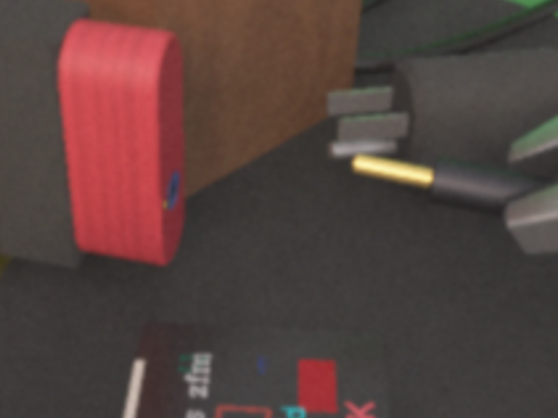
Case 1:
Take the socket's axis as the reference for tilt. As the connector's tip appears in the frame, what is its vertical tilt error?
Tip tilted up

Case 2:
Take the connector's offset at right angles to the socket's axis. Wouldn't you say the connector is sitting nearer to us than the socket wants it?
No

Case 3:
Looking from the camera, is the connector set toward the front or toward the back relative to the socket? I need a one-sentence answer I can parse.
It is set toward the back.

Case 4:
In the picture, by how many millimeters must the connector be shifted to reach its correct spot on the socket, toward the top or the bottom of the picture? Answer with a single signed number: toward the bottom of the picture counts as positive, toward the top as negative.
+13 mm
